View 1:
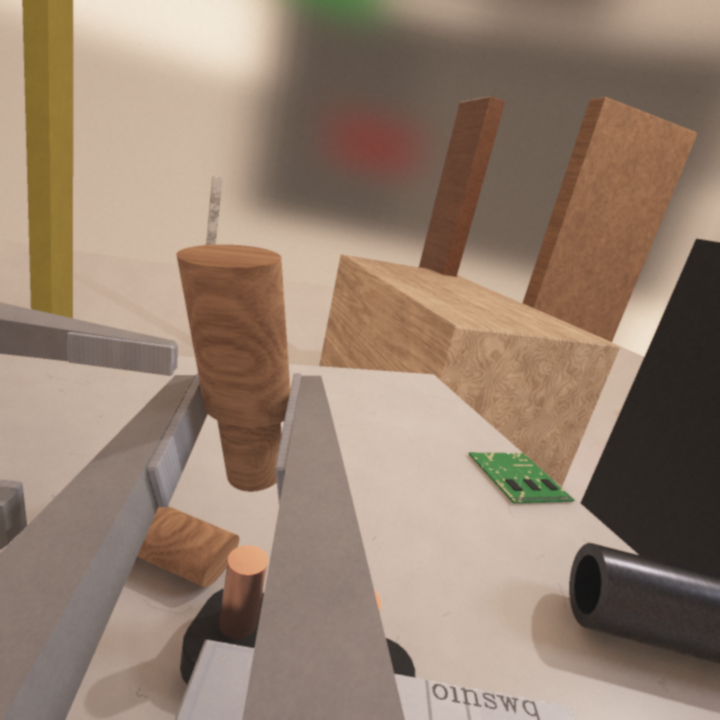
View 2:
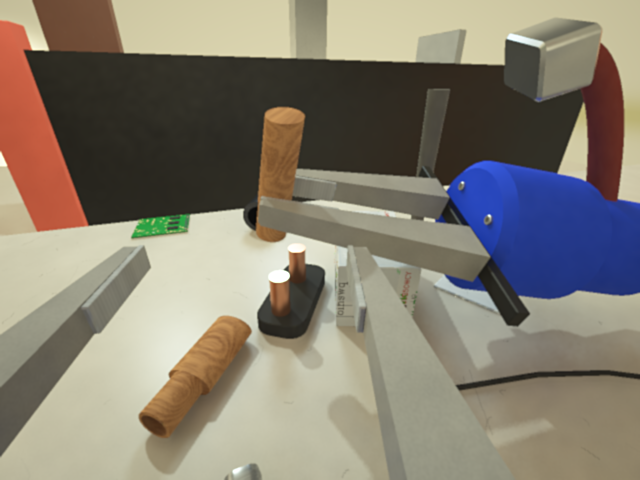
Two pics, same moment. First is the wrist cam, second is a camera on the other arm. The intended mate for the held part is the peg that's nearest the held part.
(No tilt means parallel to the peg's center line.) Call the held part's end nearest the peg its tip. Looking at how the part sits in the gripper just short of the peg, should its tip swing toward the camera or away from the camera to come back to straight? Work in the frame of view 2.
Its tip should swing 12° toward the camera.
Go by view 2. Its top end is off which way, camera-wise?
Toward the camera.
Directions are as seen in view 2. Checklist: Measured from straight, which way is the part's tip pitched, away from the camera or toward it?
The tip is pitched 12° away from the camera.
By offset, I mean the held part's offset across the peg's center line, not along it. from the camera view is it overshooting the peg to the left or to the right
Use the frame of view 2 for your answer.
to the left
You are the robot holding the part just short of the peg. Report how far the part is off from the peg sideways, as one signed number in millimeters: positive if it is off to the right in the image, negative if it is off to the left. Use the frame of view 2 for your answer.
-2.8 mm
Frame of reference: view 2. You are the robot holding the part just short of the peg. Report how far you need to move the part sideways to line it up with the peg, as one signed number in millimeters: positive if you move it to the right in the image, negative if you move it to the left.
+2.8 mm
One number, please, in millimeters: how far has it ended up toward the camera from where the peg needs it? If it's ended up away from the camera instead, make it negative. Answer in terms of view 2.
+1.7 mm
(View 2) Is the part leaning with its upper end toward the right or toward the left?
Its upper end is leaning toward the right.
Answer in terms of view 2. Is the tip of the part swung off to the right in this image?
No.
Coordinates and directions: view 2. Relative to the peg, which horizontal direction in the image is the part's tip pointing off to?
Left
